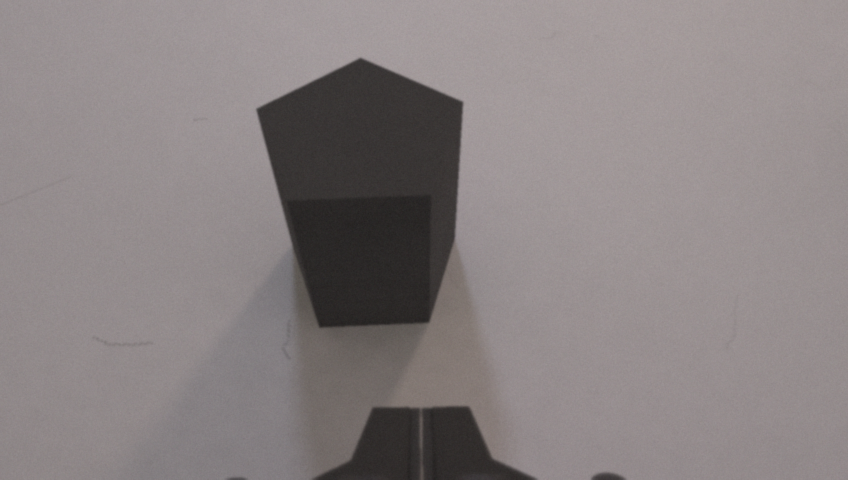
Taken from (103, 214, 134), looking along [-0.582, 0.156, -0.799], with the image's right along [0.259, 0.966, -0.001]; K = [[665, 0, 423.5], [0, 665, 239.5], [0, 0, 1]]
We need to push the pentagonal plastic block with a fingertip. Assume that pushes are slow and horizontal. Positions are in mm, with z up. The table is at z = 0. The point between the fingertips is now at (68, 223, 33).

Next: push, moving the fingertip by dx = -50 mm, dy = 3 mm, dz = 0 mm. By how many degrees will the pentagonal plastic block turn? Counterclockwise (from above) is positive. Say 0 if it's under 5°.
0
